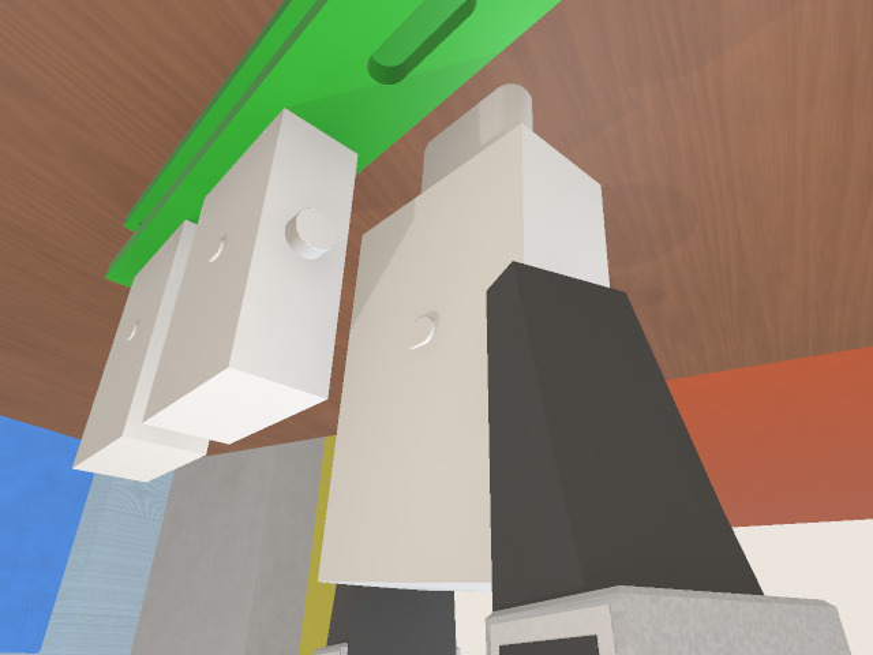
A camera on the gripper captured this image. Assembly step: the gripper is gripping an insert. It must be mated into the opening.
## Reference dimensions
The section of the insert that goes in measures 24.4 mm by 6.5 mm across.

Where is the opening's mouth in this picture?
(418, 36)
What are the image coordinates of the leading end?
(474, 124)
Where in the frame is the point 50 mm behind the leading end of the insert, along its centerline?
(466, 387)
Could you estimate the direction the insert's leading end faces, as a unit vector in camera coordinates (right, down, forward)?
[0.05, -0.90, 0.44]
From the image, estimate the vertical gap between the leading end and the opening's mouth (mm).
11.2 mm
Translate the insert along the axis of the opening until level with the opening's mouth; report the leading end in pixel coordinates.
(474, 82)
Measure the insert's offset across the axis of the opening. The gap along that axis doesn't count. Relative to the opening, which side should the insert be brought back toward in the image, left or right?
Left
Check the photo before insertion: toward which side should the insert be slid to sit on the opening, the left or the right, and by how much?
The left, 10.4 mm
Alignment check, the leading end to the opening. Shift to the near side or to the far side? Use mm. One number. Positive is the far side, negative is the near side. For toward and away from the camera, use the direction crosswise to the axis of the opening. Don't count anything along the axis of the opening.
-9.3
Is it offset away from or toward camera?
Away
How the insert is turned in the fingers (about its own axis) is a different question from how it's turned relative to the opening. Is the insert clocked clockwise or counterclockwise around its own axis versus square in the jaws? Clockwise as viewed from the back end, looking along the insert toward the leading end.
Clockwise
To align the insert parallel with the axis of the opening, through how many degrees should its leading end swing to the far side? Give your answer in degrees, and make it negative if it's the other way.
3
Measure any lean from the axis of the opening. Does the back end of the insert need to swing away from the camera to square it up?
No
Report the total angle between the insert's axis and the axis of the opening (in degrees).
3 deg
